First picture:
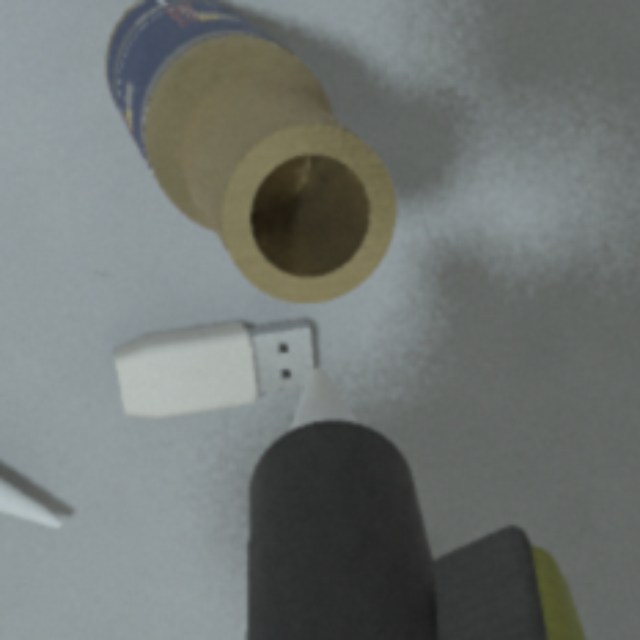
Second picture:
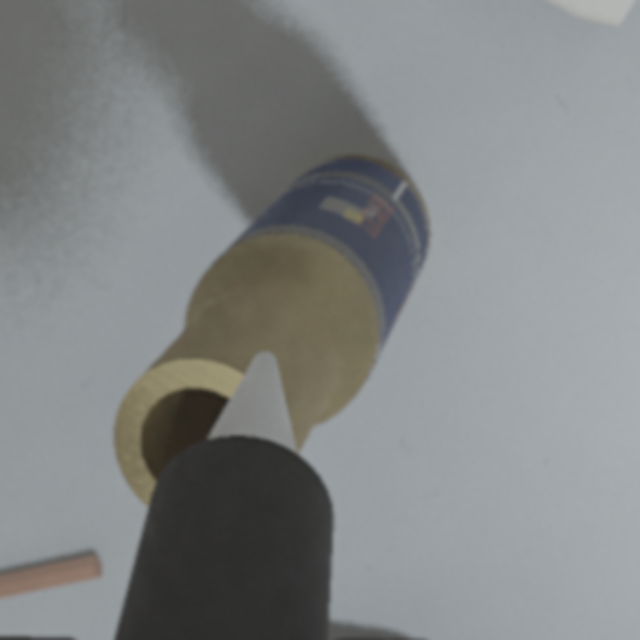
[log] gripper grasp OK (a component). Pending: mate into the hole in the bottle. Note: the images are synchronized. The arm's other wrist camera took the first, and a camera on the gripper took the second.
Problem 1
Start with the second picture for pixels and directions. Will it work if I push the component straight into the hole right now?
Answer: Not yet. Tilt the component's back end 8.9 deg left and 6.1 deg toward the top of the picture, pivoting on its tip. Move the component 8.8 mm left and 12.6 mm toward the bottom of the picture. Then slide it straight in.
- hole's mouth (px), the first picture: (310, 217)
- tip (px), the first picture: (318, 377)
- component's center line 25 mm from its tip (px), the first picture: (329, 471)
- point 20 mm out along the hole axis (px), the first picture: (356, 269)
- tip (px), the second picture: (264, 362)
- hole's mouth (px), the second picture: (199, 447)
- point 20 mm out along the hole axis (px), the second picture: (146, 520)
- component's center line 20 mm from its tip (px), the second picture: (250, 457)
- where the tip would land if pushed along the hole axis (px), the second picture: (282, 338)
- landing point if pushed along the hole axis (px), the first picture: (302, 352)
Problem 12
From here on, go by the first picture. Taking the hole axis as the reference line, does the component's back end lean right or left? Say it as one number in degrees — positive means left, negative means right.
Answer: 10.8
